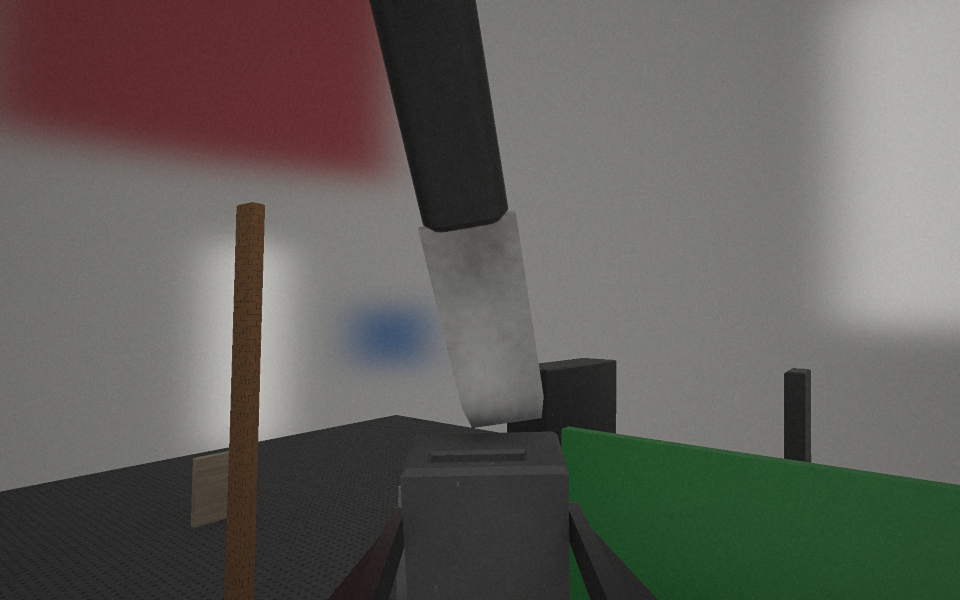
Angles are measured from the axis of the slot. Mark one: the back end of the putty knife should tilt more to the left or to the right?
right

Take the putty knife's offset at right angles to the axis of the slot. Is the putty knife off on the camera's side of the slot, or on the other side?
the other side

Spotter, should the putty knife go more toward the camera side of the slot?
Yes

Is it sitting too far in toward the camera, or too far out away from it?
Too far out away from it

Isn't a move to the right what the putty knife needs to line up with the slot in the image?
No

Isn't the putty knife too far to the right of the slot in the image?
Yes

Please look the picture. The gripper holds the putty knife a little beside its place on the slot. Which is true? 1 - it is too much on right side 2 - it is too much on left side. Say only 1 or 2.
1

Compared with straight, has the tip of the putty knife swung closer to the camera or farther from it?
farther
